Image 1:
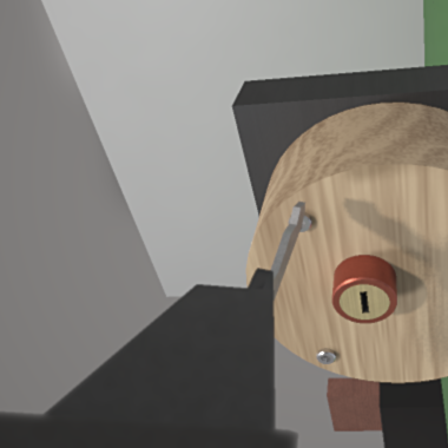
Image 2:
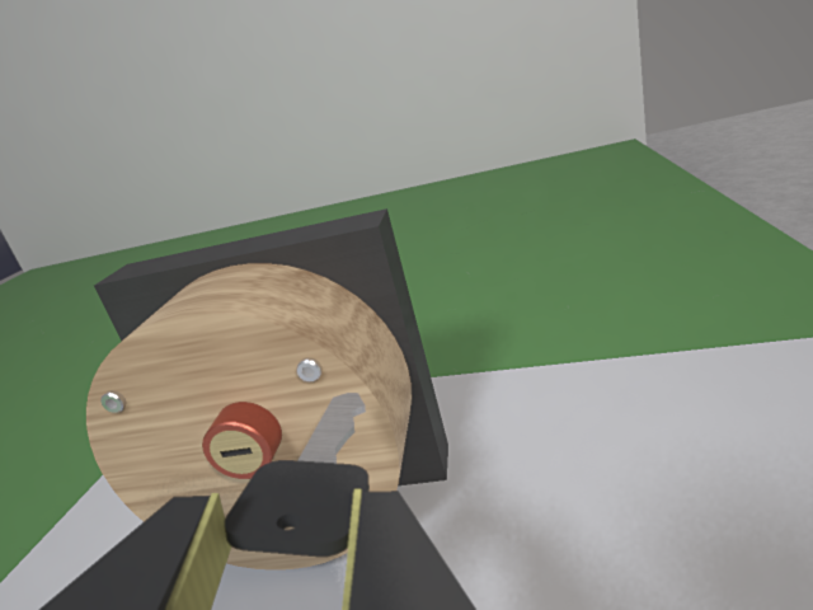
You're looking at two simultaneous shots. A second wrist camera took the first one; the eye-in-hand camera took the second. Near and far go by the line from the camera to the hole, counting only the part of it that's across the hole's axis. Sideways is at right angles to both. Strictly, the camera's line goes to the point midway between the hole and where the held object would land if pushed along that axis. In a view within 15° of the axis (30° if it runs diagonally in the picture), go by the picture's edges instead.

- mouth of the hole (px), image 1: [364, 302]
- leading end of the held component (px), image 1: [301, 205]
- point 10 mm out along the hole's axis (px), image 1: [363, 329]
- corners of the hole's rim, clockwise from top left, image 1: [359, 291], [367, 291], [369, 312], [362, 313]
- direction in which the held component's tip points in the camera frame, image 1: [0.17, -0.56, 0.81]
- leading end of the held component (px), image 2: [353, 396]
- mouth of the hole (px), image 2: [236, 452]
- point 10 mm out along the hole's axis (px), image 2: [221, 477]
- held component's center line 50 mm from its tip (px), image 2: [288, 530]
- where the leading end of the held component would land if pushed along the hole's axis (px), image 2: [354, 393]
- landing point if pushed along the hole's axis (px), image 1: [302, 202]
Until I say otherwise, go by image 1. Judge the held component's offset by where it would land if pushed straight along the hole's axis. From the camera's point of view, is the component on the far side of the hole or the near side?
The near side
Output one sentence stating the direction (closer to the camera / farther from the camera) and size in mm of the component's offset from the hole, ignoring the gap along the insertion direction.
The component is 34.9 mm closer to the camera.
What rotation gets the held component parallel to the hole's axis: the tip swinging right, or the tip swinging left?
left
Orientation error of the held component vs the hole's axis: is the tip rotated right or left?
right
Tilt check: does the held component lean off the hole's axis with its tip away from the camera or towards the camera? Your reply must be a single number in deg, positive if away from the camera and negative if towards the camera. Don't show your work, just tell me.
-1.4
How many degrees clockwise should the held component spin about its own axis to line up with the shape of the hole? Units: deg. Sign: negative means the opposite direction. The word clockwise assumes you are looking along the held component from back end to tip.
-12.1
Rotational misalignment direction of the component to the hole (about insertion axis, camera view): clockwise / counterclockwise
clockwise
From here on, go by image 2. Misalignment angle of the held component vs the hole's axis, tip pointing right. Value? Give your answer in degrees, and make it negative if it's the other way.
4.5
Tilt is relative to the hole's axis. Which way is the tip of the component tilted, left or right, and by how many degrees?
Right, 4.5 degrees
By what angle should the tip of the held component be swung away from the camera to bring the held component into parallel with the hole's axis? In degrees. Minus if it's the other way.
-5.5
